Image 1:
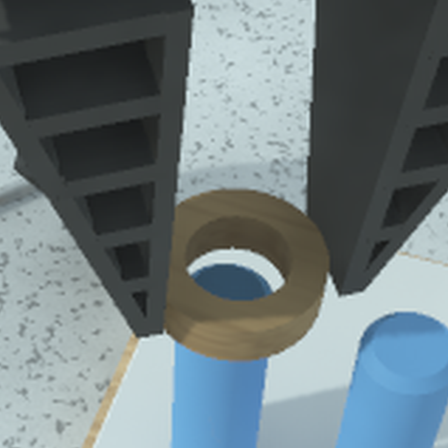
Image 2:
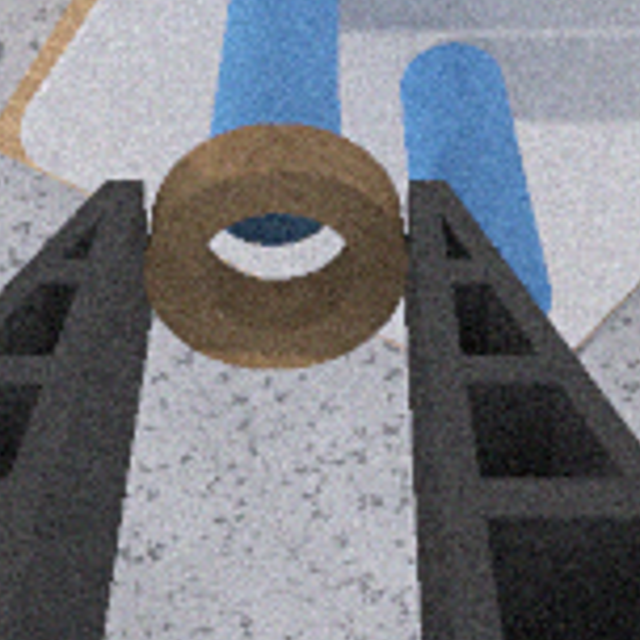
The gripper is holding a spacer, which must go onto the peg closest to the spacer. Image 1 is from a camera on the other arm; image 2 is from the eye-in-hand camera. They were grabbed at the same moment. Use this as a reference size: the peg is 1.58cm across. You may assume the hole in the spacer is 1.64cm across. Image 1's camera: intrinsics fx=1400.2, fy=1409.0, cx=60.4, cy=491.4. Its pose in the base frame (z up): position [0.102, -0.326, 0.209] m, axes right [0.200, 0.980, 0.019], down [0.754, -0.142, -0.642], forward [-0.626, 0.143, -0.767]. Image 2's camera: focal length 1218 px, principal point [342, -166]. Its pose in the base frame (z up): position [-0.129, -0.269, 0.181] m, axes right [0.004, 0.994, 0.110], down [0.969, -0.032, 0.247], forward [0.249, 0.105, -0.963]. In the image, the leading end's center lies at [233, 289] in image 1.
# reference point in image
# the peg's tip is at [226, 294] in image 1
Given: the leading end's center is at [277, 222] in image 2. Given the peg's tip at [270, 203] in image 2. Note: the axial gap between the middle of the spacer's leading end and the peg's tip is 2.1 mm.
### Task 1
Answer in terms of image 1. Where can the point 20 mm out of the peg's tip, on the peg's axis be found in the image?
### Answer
[233, 209]

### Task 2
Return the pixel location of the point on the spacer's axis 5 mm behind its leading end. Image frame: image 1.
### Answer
[236, 269]

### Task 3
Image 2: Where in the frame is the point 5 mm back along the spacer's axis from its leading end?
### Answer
[277, 254]

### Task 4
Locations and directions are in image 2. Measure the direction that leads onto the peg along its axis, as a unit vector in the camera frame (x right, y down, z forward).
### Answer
[-0.01, -0.39, 0.92]

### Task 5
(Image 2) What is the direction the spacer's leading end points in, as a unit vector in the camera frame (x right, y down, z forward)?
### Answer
[-0.04, -0.41, 0.91]

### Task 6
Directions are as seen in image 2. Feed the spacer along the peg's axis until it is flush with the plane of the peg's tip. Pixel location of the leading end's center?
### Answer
[278, 209]

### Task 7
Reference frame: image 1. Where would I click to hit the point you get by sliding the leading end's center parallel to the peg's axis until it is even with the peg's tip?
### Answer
[232, 298]

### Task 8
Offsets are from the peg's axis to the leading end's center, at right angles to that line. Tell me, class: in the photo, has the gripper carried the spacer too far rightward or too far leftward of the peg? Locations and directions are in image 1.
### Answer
It has carried it too far rightward.

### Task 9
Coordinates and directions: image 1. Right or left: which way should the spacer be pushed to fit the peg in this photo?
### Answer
It should be pushed to the left.

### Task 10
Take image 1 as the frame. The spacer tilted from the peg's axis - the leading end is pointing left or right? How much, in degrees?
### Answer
2° left

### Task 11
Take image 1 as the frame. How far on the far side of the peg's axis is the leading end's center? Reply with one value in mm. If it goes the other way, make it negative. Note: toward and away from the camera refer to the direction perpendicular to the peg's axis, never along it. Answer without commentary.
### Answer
-0.6
